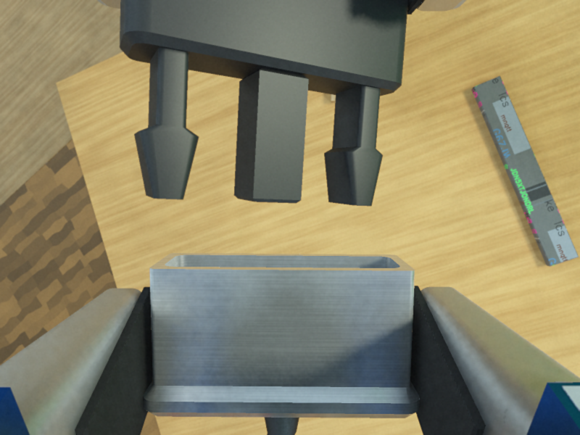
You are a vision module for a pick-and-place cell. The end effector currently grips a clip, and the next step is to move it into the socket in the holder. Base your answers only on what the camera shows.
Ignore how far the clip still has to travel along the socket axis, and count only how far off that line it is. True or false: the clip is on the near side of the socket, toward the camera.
True
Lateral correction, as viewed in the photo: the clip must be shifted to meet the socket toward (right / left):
Right
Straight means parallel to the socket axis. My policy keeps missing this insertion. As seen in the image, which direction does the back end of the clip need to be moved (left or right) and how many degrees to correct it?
Left, 3 degrees
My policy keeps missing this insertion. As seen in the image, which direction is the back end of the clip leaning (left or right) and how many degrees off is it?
Right, 3 degrees
